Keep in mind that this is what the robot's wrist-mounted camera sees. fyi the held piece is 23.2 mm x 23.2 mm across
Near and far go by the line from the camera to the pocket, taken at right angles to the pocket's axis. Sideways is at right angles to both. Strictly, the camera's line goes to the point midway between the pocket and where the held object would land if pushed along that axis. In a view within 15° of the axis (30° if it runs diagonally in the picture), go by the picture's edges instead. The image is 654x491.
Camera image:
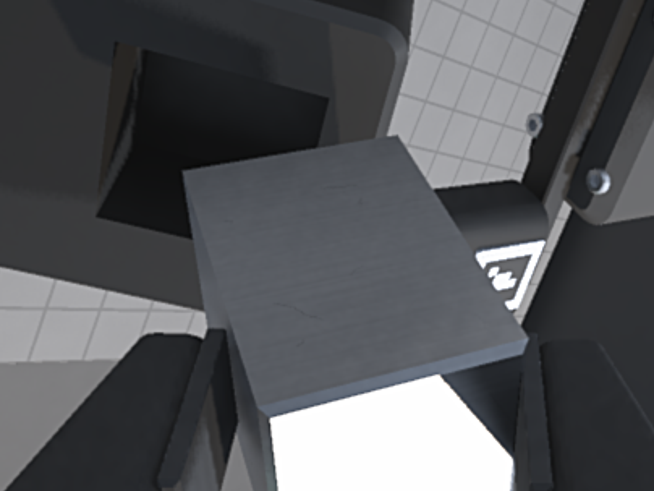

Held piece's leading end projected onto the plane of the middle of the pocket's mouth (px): [312, 177]
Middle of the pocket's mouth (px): [208, 159]
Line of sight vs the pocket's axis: 32.5 degrees
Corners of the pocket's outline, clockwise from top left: [114, 40], [329, 98], [289, 262], [95, 217]
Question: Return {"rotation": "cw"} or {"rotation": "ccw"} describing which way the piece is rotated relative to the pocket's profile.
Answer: {"rotation": "ccw"}
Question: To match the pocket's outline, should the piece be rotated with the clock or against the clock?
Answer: with
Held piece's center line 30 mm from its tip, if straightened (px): [254, 422]
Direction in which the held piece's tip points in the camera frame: [-0.39, -0.58, 0.72]
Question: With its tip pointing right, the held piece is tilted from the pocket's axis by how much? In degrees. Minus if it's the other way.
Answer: -21.5
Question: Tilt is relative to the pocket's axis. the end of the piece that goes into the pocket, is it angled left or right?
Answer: left
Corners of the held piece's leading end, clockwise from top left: [190, 172], [388, 138], [389, 286], [213, 325]
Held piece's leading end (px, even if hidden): [298, 234]
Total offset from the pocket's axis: 12.8 mm
